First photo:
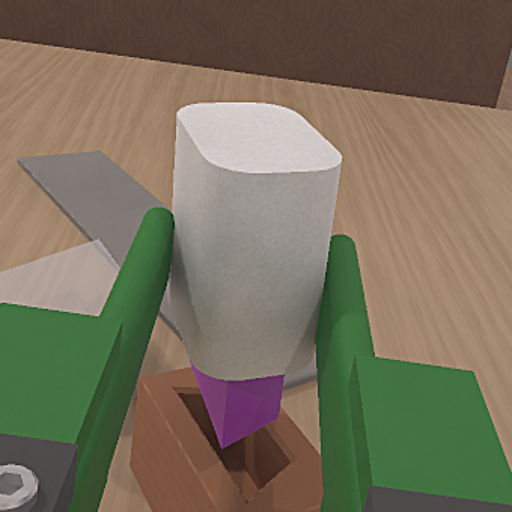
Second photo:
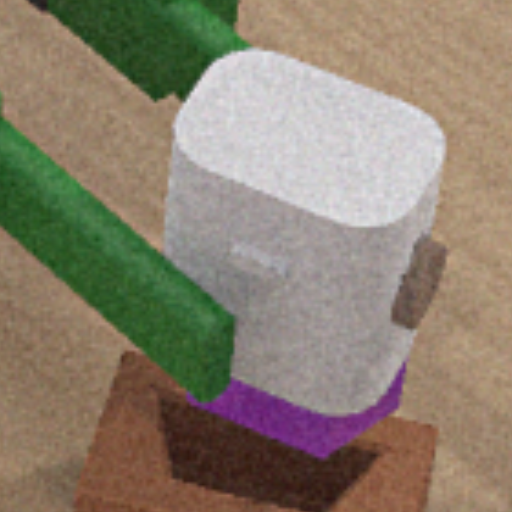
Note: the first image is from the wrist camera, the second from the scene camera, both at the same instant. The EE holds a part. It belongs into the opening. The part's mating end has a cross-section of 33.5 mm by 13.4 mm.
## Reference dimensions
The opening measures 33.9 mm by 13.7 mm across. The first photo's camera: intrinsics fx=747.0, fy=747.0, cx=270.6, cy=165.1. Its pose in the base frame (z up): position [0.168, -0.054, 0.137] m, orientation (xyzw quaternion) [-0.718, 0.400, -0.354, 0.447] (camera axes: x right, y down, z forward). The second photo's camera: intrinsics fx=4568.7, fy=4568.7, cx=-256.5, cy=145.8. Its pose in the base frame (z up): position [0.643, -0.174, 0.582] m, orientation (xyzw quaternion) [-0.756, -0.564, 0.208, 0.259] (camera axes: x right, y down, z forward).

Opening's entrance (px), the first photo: [238, 431]
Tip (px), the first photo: [231, 389]
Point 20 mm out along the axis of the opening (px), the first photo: [251, 353]
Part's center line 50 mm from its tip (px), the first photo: [252, 170]
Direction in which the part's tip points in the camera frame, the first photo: [-0.10, 0.92, 0.38]
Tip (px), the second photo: [274, 400]
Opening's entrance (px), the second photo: [258, 457]
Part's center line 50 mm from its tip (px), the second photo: [304, 172]
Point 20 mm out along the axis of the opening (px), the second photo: [267, 377]
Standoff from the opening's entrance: 10.9 mm
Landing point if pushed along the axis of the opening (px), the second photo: [269, 443]
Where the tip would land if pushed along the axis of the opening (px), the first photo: [224, 431]

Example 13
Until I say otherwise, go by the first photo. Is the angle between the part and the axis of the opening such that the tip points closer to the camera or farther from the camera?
Farther

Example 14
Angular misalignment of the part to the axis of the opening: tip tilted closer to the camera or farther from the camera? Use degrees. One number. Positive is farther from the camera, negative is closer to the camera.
2

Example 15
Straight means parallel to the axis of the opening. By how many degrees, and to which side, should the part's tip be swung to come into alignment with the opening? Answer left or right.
3 degrees, left

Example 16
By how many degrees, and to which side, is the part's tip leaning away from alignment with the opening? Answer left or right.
3 degrees, right

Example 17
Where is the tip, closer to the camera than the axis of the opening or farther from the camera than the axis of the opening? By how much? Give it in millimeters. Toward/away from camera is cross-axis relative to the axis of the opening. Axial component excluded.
Closer, 0.8 mm

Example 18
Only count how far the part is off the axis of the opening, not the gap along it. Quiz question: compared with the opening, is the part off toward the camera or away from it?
Toward it

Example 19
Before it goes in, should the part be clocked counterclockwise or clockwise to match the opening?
counterclockwise

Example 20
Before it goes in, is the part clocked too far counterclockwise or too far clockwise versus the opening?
clockwise

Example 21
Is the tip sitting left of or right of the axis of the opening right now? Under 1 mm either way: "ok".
Left

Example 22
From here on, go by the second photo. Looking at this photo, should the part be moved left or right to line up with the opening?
It should be moved left.

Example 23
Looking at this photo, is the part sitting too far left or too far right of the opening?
It's sitting too far right.
